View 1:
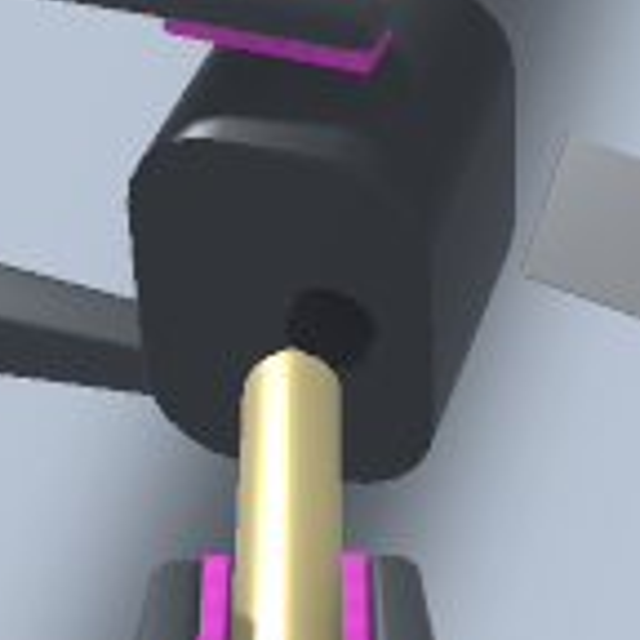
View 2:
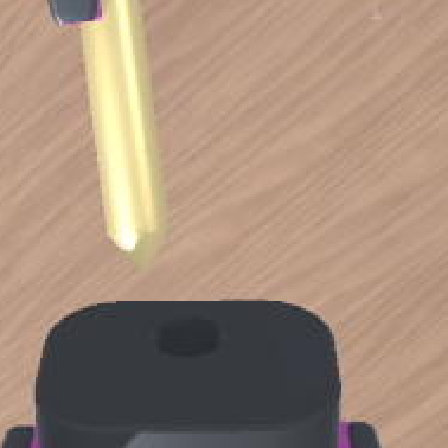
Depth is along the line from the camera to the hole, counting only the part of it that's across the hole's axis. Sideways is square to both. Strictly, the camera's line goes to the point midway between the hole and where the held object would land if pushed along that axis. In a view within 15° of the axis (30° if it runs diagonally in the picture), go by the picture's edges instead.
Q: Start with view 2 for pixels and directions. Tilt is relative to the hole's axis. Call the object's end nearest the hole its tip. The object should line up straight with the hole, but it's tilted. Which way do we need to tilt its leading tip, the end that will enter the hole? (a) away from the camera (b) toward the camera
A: a

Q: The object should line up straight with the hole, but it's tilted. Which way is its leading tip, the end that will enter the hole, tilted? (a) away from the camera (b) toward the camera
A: b

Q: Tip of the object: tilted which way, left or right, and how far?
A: 6° to the right

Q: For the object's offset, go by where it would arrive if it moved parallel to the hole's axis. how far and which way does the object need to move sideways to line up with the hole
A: 4.8 mm right
